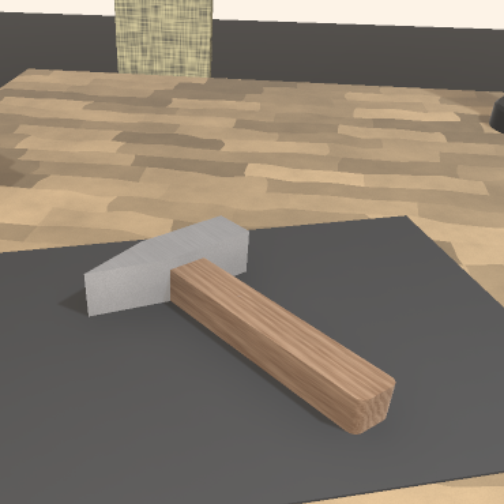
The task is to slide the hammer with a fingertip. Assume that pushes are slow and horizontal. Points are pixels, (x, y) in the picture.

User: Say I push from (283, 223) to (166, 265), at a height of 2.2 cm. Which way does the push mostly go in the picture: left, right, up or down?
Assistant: left

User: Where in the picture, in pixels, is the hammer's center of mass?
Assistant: (185, 268)

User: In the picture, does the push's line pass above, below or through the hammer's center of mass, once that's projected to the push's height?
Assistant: Through it

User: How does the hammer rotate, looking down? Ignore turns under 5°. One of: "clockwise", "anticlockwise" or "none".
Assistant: none
